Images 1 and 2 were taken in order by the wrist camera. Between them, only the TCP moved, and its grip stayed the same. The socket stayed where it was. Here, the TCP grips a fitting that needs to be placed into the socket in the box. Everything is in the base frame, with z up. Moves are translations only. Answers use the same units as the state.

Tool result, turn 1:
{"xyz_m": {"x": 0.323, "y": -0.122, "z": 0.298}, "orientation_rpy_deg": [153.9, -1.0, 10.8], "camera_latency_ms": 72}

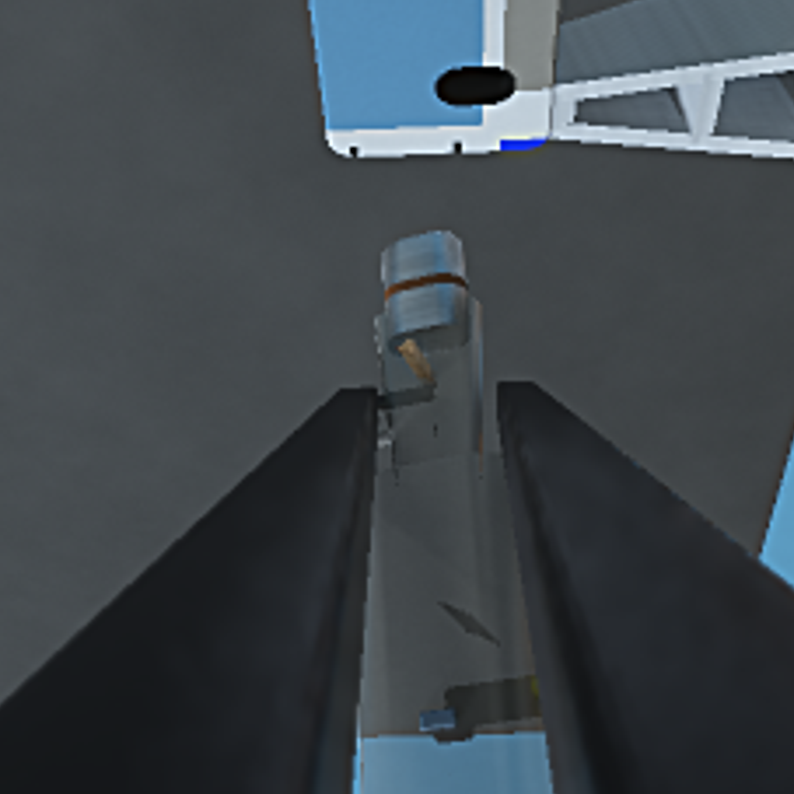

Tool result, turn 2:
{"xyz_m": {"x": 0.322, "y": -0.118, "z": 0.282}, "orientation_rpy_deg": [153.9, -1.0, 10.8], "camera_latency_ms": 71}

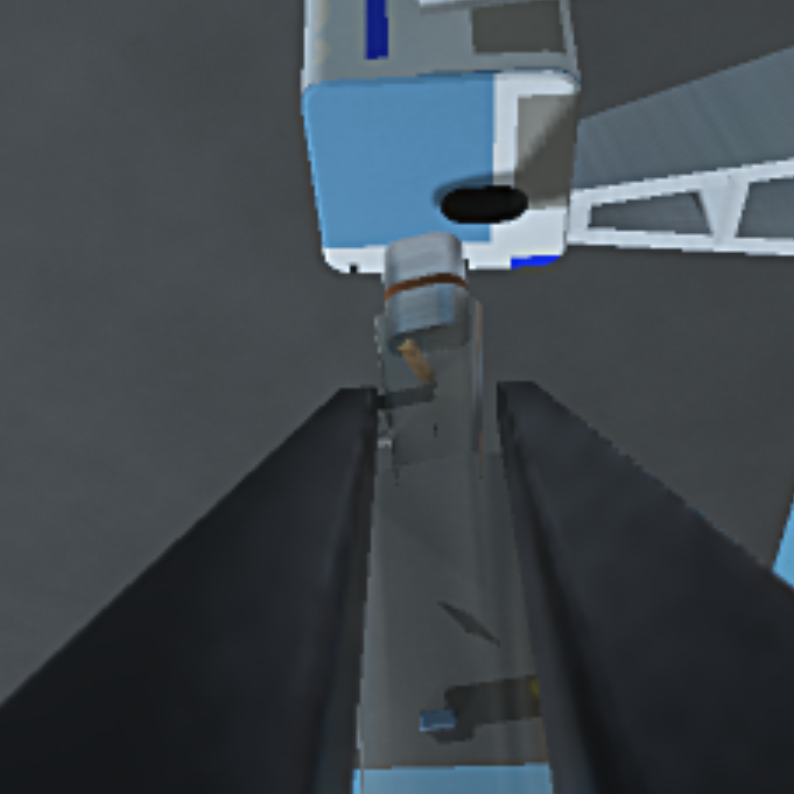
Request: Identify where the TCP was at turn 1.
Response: {"x": 0.323, "y": -0.122, "z": 0.298}
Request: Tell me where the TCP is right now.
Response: {"x": 0.322, "y": -0.118, "z": 0.282}
